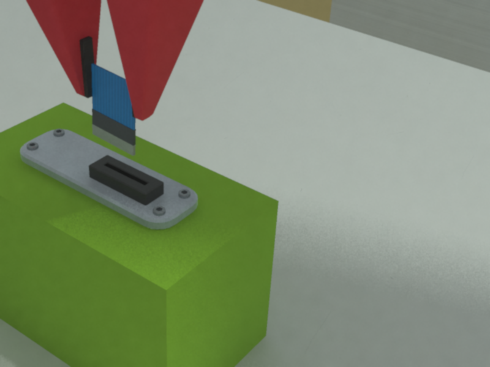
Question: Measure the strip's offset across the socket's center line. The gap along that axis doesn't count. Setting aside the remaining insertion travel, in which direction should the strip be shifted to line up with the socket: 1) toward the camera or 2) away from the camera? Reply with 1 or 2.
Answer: 2
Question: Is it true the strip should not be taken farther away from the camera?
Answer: No
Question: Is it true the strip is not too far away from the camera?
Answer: Yes
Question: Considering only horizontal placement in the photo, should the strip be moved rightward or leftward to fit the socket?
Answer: It should be moved rightward.
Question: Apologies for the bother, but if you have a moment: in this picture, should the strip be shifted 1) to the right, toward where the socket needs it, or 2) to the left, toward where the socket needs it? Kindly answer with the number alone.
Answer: 1
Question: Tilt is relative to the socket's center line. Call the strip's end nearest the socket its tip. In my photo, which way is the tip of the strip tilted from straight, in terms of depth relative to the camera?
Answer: Away from the camera
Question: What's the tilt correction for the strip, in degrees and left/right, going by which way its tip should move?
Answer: 2.5° right
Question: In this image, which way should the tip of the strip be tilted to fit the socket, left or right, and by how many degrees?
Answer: Right, 2.5 degrees
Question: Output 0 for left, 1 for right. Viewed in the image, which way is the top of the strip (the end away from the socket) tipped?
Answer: 1
